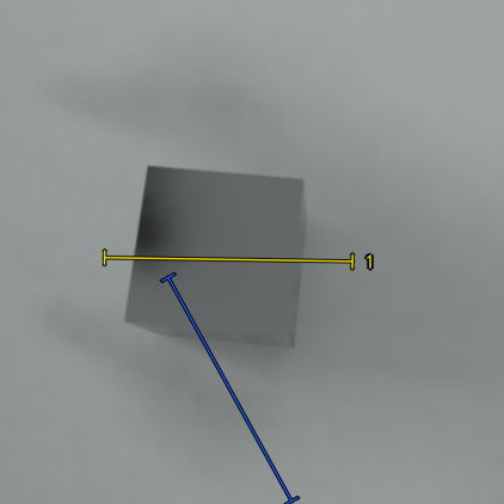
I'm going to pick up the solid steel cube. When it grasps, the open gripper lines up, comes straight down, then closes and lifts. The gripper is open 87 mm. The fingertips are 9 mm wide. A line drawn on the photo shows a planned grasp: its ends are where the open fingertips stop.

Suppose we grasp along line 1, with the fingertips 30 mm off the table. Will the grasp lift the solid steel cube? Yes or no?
Yes
